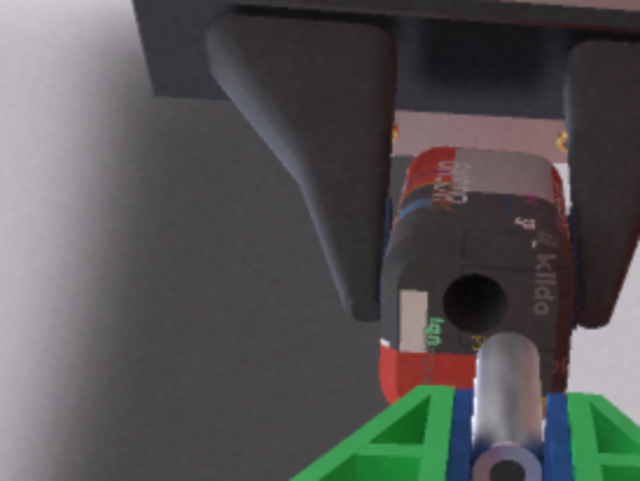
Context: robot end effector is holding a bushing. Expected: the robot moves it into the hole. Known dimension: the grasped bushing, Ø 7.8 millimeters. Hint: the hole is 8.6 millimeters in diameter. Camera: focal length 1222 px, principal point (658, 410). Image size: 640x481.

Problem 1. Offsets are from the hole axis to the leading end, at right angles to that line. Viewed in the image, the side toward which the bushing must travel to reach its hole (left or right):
Left
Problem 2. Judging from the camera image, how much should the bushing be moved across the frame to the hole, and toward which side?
5 mm toward the left
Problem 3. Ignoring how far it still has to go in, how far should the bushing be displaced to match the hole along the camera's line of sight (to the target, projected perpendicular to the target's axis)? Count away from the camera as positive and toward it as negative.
-2 mm
